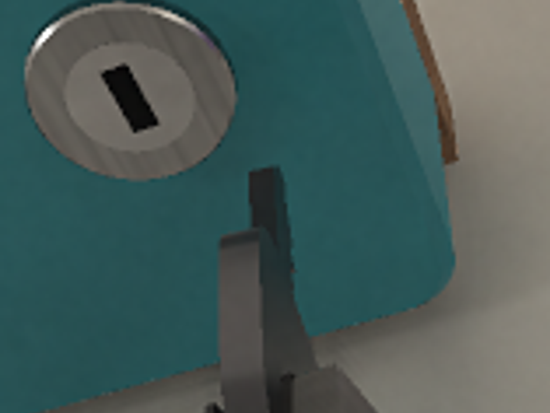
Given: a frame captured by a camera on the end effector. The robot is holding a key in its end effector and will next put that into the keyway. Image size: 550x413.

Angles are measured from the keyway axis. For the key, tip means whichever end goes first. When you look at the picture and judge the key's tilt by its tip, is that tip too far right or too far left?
The tip is too far left.
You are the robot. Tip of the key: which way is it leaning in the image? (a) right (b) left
b
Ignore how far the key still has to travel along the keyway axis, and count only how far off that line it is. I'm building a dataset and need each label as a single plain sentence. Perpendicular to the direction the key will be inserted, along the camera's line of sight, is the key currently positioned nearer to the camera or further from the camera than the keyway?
It is positioned further from the camera.
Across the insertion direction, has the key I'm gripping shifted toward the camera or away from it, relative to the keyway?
It has shifted away from the camera.
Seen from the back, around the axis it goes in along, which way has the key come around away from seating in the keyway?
Clockwise
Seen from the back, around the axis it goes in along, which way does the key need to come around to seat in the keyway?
Counterclockwise
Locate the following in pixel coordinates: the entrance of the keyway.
x=130, y=98
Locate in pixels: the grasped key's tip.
x=270, y=178
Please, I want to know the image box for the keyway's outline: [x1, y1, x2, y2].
[99, 63, 160, 133]
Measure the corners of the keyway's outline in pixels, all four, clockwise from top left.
x=99, y=72, x=126, y=63, x=160, y=124, x=133, y=133
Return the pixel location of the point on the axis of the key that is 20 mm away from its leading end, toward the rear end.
x=276, y=310
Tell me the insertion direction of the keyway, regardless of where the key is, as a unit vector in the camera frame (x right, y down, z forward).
[-0.03, -0.78, 0.62]
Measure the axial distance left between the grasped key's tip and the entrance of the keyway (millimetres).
6.4
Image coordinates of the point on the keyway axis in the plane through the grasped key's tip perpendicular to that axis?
x=126, y=135
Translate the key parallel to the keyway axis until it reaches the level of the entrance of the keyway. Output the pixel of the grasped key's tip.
x=269, y=141
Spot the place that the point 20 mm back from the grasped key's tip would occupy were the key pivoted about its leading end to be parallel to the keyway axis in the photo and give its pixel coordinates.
x=270, y=307
